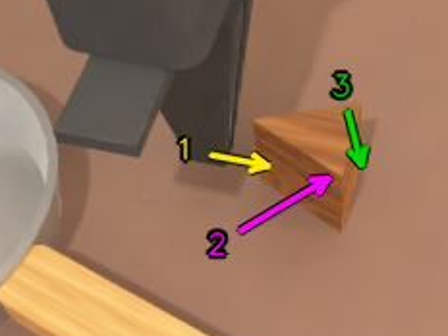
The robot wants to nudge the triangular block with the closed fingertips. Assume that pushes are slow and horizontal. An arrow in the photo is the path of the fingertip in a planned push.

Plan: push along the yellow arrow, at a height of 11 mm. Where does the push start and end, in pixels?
From (211, 155) to (267, 165)

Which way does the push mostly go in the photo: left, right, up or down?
right

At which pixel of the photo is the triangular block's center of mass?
(319, 163)

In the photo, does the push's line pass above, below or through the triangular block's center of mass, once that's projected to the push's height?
Through it

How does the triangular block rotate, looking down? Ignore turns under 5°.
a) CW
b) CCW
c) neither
c
